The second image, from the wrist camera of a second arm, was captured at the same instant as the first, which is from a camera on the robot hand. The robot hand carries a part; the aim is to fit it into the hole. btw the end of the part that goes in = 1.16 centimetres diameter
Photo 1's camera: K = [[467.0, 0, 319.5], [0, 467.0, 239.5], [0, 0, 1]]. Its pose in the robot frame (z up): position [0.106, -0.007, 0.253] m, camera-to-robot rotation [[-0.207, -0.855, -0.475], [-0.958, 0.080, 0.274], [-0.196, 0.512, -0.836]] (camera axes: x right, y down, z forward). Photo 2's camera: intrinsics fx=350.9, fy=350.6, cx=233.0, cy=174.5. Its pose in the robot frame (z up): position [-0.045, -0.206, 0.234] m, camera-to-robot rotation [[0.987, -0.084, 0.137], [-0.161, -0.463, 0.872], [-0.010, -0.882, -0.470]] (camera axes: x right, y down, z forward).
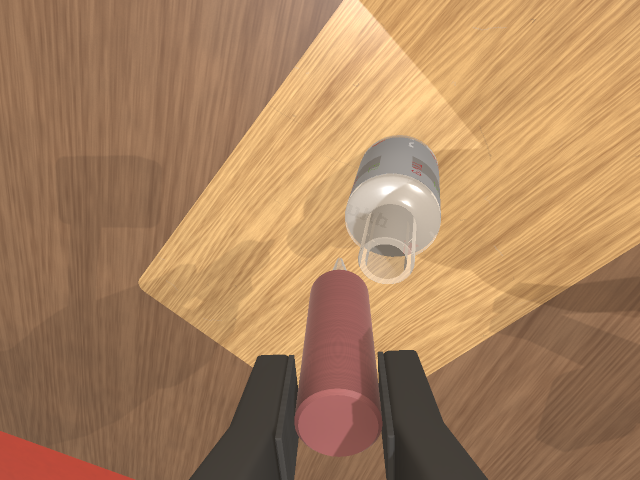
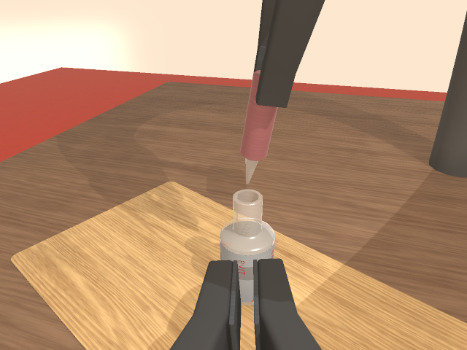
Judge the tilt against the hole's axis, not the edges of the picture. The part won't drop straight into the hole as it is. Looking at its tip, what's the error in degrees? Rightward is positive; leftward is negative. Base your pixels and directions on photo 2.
-8.5°
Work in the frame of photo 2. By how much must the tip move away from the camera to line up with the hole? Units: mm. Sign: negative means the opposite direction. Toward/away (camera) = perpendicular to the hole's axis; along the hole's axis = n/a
-18.9
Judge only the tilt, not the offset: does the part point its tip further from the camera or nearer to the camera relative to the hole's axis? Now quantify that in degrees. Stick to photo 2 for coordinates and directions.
8.9° further
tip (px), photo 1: [339, 260]
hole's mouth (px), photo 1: [385, 261]
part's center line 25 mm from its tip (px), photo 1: [339, 289]
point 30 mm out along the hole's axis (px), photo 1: [379, 308]
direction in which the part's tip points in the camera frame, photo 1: [0.04, -0.39, 0.92]
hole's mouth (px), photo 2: [247, 196]
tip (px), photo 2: [247, 182]
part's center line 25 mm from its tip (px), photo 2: [252, 157]
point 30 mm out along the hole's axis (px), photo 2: [248, 161]
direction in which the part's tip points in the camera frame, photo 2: [-0.13, 0.79, 0.60]
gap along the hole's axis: 1.4 mm
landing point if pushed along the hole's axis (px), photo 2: [247, 184]
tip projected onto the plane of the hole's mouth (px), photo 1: [340, 258]
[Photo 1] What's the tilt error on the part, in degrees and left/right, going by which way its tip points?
7.5° left
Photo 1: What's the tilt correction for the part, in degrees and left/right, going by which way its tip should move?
7.5° right
